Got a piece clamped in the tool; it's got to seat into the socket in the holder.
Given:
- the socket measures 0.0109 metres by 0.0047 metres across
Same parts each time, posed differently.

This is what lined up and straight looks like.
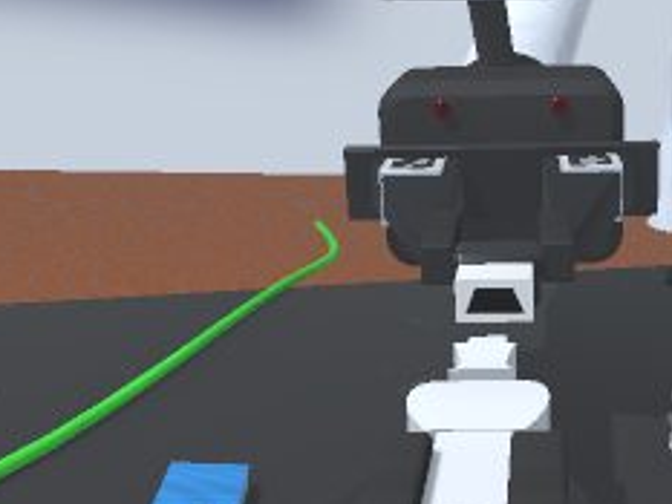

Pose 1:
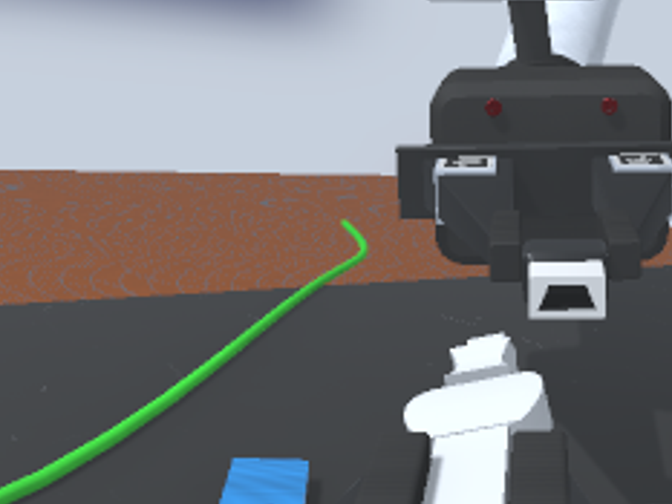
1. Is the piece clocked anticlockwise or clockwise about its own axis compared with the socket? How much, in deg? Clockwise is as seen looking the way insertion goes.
anticlockwise, 11°
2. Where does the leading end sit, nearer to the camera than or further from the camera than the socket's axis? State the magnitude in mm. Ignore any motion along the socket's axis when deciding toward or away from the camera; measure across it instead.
0 mm
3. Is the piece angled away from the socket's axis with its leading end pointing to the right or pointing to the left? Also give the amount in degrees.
0°
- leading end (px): (488, 345)

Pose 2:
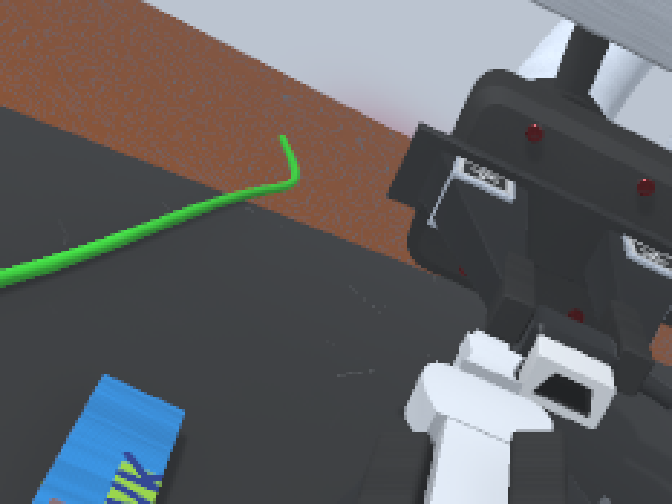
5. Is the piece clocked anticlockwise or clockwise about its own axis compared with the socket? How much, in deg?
anticlockwise, 1°
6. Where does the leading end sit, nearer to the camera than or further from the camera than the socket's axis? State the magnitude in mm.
nearer, 9 mm
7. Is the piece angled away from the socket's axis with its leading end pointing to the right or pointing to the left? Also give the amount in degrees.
0°
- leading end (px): (488, 345)

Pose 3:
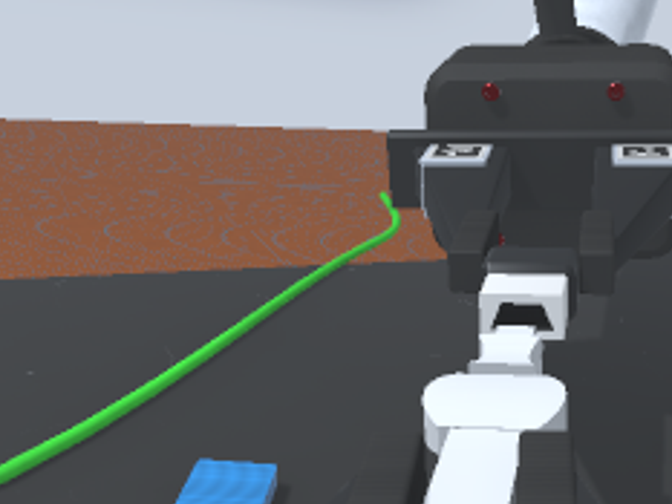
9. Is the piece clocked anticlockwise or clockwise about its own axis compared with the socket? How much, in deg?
0°
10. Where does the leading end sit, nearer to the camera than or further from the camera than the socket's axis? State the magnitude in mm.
0 mm
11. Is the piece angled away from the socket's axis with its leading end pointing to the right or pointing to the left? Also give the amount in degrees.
0°
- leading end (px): (516, 334)

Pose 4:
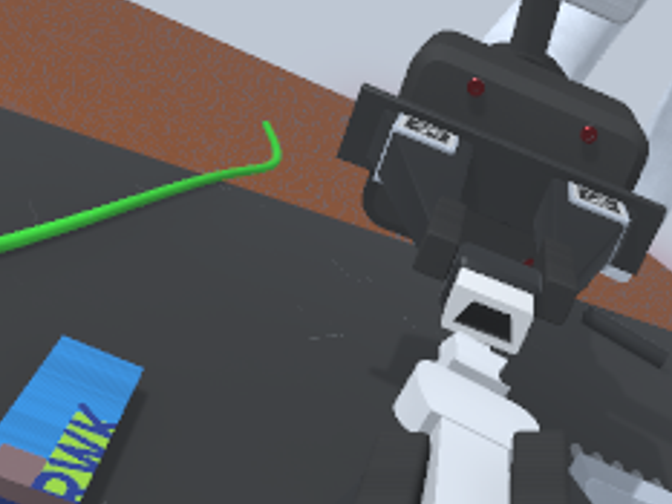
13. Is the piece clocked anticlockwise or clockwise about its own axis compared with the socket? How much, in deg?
clockwise, 8°
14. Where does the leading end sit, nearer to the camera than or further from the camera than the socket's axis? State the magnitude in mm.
further, 1 mm
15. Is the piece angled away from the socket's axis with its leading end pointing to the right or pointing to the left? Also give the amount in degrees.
left, 4°
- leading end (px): (469, 346)

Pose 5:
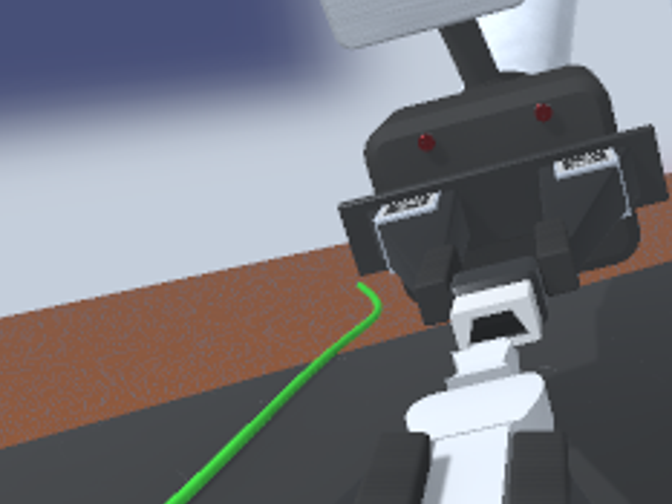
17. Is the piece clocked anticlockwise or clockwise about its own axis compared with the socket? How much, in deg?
0°
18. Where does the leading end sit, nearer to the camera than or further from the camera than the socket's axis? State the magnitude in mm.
0 mm
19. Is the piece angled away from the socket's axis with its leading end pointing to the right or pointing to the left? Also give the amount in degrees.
0°
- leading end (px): (491, 349)

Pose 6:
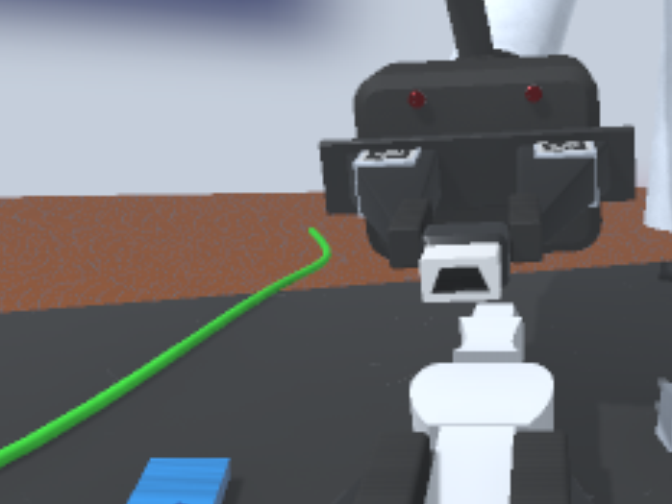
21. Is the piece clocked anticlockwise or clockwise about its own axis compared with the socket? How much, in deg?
clockwise, 2°
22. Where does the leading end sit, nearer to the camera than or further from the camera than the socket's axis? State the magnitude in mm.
nearer, 4 mm
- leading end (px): (495, 312)

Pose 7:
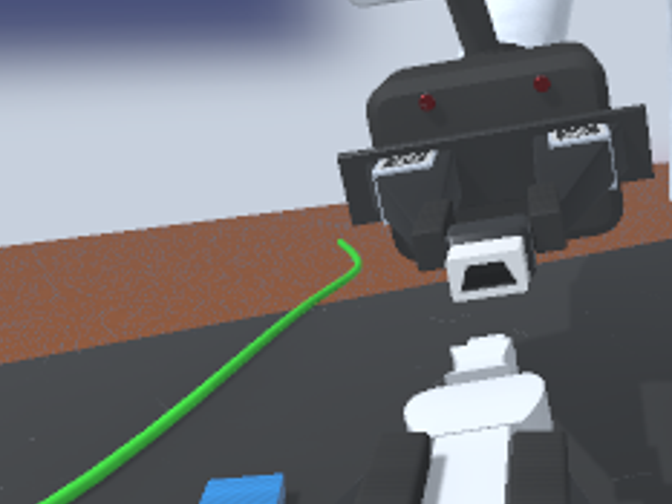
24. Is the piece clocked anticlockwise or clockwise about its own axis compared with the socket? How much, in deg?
anticlockwise, 1°
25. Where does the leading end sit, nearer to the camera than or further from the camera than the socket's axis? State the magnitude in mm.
further, 4 mm
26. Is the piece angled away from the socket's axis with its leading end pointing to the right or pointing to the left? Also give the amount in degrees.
0°
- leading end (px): (488, 345)
